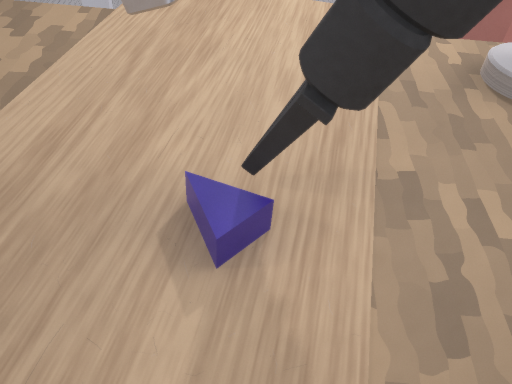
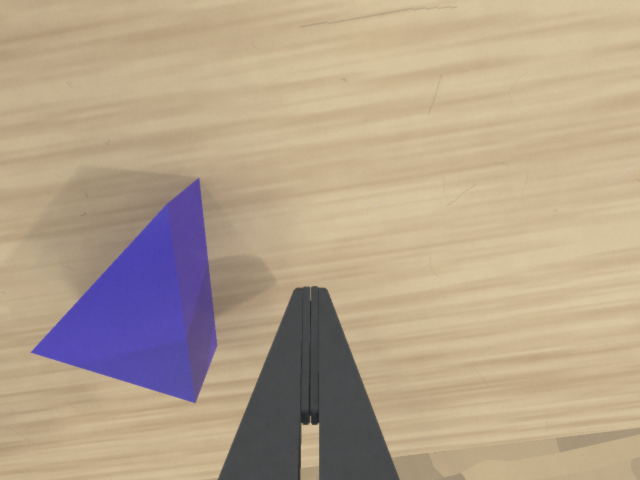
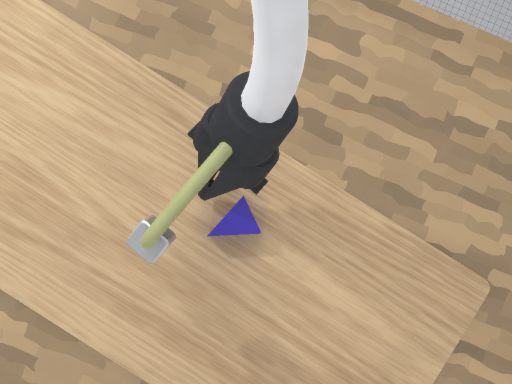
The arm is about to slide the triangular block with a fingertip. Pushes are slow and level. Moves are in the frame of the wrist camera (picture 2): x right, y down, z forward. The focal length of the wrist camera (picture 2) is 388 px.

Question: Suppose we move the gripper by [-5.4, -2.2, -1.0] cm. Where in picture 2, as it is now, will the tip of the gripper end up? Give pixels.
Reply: [99, 213]

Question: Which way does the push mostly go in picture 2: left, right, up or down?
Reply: left

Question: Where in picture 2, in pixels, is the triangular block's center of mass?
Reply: [150, 301]

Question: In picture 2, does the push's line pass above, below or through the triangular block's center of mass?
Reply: Above it

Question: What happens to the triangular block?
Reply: It slides, and turns counterclockwise by about 50° (seen from above).
